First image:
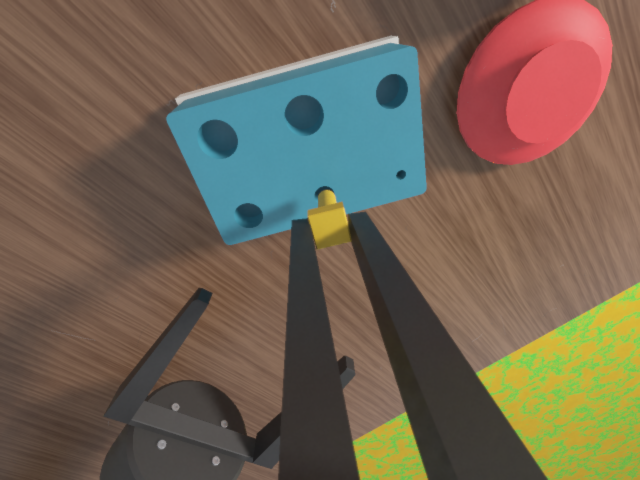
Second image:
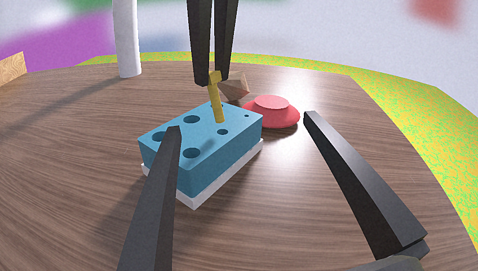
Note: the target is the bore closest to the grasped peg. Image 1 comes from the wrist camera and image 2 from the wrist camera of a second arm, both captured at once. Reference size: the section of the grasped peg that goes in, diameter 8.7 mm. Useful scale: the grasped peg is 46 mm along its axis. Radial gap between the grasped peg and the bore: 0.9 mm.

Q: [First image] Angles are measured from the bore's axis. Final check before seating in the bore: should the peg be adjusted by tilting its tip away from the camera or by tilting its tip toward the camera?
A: It should be adjusted by tilting its tip 13° toward the camera.

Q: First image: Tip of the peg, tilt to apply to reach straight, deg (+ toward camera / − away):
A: 13°

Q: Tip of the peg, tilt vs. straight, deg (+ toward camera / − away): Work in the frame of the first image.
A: -13°

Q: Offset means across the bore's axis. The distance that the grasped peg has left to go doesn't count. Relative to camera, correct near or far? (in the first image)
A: Far

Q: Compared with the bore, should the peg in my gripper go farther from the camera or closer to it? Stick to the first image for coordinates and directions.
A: It should go farther from the camera.

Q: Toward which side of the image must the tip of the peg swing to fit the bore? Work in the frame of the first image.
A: Left

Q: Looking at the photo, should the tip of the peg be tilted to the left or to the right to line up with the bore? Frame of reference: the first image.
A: To the left.

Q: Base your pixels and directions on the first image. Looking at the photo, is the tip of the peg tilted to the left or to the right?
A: To the right.
